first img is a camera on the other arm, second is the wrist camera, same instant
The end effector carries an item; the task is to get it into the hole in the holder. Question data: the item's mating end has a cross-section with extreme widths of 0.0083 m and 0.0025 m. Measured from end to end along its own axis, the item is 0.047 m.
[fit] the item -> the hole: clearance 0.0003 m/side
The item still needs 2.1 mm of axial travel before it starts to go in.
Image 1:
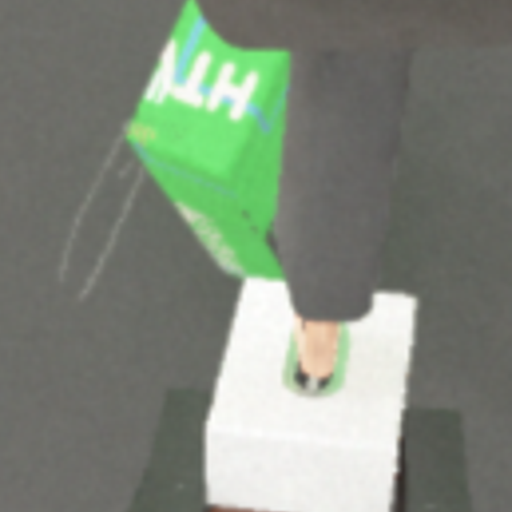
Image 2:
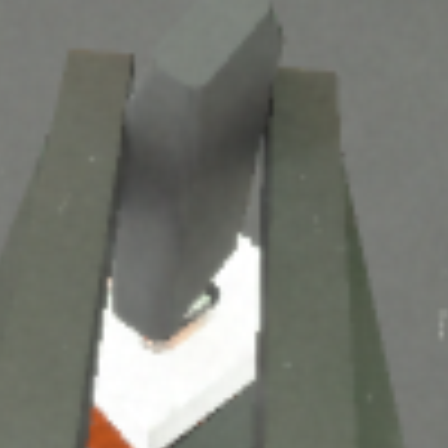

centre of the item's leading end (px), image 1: x=312, y=345
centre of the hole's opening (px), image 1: x=317, y=357
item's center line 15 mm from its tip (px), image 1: x=332, y=180
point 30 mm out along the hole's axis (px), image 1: x=340, y=1
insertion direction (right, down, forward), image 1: [-0.05, 0.72, 0.69]
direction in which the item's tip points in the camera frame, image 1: [-0.10, 0.72, 0.69]
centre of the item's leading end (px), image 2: x=169, y=307
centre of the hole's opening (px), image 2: x=182, y=311
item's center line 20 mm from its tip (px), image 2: x=184, y=209
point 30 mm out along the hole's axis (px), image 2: x=196, y=146
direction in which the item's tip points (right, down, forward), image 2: [-0.08, 0.44, 0.90]
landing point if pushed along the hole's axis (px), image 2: x=169, y=317
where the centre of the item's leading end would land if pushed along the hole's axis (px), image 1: x=311, y=366
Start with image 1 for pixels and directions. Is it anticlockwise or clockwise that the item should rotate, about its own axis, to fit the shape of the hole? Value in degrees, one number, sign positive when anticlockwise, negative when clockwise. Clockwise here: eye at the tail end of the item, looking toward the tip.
-15
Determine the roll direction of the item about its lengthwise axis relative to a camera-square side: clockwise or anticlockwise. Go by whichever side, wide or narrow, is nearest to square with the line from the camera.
anticlockwise
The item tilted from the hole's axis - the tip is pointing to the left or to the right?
left
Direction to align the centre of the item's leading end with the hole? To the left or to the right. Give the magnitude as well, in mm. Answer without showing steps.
right, 0.4 mm
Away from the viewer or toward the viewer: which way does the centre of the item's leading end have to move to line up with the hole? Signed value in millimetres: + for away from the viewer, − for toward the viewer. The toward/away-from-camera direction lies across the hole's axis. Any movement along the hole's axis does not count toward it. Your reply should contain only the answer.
1.3
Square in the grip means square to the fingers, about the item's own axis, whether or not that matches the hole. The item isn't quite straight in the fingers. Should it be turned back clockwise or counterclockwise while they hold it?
It should be turned back counterclockwise, 31 degrees.
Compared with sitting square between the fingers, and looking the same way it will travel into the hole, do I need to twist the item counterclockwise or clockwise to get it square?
counterclockwise
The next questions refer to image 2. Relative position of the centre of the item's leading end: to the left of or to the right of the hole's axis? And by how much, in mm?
left, 1.2 mm
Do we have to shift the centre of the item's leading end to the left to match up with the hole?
no
